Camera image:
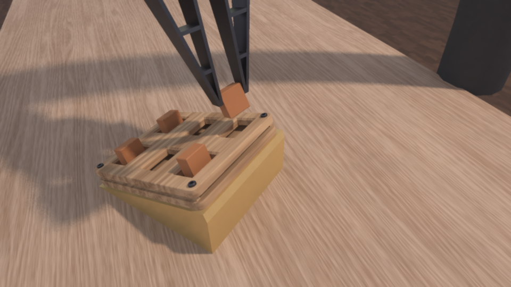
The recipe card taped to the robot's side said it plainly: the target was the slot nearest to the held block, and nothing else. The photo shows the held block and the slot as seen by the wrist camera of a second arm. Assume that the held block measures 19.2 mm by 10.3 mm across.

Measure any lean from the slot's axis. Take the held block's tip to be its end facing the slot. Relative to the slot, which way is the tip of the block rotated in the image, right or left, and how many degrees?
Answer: Right, 4.3 degrees
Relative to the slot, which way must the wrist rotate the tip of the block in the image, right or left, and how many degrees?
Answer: Left, 4.3 degrees
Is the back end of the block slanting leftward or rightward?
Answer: It slants leftward.
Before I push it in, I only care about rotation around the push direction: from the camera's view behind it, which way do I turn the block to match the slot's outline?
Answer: Counterclockwise
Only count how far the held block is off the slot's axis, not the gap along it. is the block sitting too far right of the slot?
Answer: yes
